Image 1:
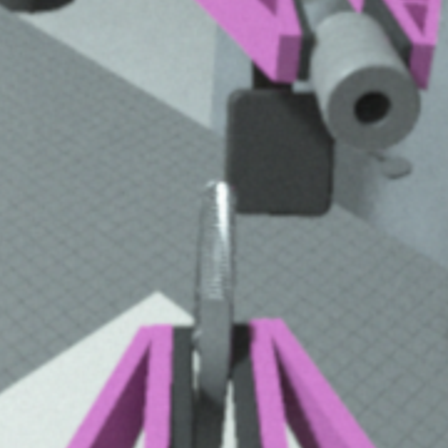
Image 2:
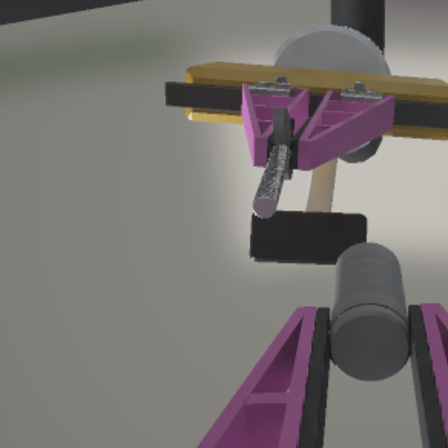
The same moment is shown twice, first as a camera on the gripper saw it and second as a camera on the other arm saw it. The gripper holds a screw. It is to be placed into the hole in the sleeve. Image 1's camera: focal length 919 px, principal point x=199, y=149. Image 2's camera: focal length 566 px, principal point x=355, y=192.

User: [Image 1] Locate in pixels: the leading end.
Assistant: x=218, y=194

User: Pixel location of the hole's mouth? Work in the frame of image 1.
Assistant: x=372, y=109

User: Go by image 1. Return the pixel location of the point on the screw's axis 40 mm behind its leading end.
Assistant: x=211, y=391

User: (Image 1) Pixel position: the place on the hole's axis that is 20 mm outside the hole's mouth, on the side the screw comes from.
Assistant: x=399, y=169

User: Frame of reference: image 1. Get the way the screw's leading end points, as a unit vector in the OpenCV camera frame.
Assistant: [0.04, -0.47, 0.88]

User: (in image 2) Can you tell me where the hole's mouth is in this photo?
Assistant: x=367, y=271

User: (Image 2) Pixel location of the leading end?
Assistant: x=264, y=207

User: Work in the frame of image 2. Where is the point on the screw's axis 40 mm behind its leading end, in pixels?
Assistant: x=284, y=143

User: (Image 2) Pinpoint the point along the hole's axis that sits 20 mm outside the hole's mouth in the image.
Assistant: x=366, y=232

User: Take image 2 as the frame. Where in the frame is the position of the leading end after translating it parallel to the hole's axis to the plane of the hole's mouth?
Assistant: x=262, y=212

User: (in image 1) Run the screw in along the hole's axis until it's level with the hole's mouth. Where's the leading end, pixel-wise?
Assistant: x=218, y=187

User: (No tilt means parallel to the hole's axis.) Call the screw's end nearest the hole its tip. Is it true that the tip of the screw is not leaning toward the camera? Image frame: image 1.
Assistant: No

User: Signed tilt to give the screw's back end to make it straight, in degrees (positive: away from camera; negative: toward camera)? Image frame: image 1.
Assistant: -4°

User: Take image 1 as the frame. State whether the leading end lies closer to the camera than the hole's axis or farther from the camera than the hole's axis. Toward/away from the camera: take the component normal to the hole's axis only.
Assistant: farther

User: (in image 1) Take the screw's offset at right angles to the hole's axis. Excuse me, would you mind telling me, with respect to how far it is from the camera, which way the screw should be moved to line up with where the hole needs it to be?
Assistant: Nearer the camera

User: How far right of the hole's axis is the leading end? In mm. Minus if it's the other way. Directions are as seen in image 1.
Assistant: -23.7

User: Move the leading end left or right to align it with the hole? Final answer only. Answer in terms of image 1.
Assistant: right

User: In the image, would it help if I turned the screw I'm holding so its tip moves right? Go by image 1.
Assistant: No

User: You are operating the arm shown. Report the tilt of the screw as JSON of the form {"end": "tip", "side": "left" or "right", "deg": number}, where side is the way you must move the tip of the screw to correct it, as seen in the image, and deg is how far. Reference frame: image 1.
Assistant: {"end": "tip", "side": "left", "deg": 2}
